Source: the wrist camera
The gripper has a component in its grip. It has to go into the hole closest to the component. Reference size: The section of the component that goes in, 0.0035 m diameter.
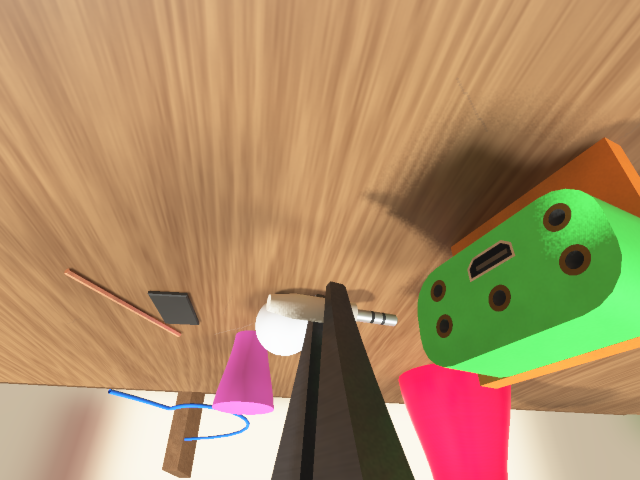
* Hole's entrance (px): (444, 326)
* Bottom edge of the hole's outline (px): (443, 333)
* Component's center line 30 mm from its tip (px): (299, 306)
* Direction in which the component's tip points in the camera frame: [0.93, 0.19, 0.31]
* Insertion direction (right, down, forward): [0.90, 0.26, 0.35]
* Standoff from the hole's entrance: 15.3 mm
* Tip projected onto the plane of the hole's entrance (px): (436, 329)
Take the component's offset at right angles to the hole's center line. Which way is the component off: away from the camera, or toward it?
away
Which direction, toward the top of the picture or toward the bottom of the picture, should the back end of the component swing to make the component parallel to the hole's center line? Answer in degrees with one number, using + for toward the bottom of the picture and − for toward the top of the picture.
-4
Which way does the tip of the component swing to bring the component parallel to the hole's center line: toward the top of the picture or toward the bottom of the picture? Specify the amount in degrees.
Down, 4°
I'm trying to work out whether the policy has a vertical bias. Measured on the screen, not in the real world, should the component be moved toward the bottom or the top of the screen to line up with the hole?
Top
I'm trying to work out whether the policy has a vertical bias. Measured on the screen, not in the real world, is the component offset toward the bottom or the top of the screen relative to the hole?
Bottom
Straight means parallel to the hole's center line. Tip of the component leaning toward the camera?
Yes
